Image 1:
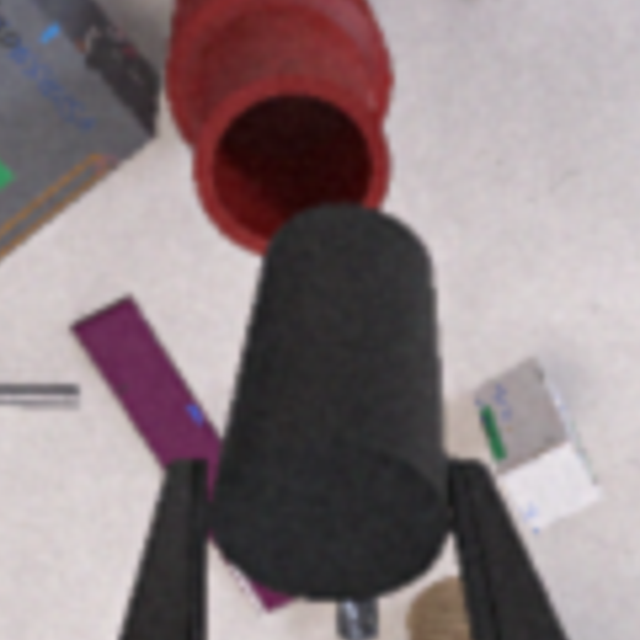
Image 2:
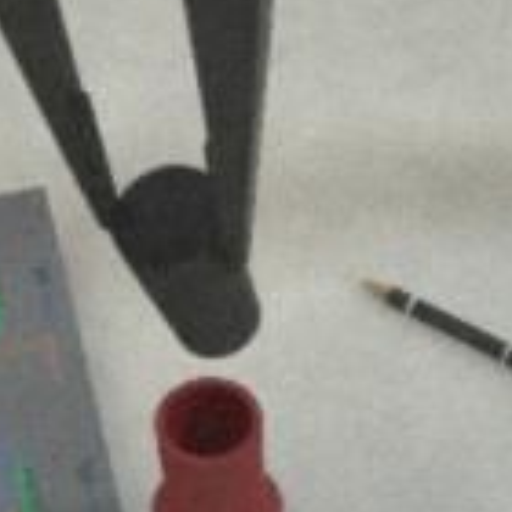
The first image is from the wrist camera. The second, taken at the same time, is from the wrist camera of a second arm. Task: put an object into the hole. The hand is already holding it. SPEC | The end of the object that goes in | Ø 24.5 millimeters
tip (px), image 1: [347, 275]
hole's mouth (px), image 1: [292, 170]
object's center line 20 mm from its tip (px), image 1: [339, 378]
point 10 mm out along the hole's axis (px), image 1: [295, 192]
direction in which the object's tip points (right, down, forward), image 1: [0.11, -0.69, 0.72]
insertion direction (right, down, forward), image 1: [0.00, -0.50, 0.87]
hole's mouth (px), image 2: [208, 420]
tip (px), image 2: [218, 319]
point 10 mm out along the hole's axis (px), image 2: [206, 399]
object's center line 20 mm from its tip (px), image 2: [196, 275]
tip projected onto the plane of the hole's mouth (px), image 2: [225, 422]
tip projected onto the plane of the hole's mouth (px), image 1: [323, 161]

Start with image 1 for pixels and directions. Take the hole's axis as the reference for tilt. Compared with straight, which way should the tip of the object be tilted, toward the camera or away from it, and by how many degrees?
Away from the camera, 13°

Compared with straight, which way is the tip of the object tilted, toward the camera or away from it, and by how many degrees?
Toward the camera, 13°

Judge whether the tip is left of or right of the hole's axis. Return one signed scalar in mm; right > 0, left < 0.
+5

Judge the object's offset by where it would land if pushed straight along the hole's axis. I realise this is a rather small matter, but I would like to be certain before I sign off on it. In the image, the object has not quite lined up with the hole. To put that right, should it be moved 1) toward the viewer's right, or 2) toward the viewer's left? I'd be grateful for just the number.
2

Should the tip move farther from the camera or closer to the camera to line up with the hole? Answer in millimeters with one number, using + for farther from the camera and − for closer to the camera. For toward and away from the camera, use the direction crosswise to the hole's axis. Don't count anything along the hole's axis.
0

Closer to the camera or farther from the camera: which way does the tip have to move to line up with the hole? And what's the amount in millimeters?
0 mm
